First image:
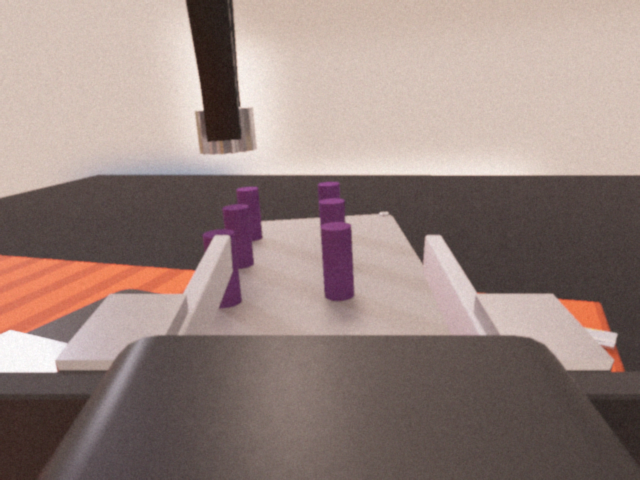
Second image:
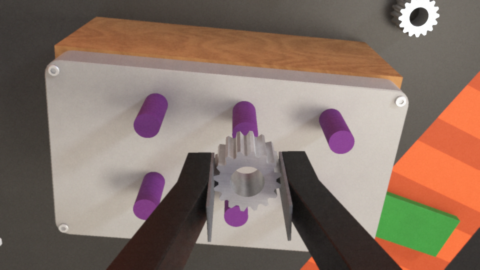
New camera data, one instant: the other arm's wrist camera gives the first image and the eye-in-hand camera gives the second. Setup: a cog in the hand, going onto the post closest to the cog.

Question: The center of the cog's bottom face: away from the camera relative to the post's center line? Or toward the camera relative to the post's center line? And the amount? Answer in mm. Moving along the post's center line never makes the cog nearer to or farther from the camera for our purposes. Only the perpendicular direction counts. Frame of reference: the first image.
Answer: 0.0 mm
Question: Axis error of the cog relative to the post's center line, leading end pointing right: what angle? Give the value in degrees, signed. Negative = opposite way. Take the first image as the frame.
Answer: 0.0
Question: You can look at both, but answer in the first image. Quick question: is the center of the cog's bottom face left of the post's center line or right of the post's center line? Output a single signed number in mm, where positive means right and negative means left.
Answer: -0.3
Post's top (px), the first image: (235, 207)
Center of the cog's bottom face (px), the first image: (228, 151)
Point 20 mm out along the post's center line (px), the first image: (231, 167)
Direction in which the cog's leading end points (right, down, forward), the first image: [0.06, 0.96, 0.28]
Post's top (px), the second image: (245, 134)
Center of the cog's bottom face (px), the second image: (246, 159)
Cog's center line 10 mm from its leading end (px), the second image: (246, 170)
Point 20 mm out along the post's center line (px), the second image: (245, 152)
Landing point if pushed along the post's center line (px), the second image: (245, 133)
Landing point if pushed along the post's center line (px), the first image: (234, 207)
